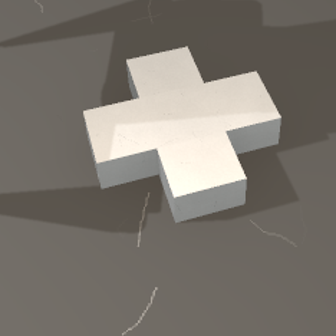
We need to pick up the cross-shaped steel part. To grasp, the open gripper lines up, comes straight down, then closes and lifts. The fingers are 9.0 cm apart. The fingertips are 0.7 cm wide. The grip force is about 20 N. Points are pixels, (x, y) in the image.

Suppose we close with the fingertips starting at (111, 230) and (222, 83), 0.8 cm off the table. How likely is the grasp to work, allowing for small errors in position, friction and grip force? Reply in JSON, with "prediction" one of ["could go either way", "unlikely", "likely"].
{"prediction": "likely"}
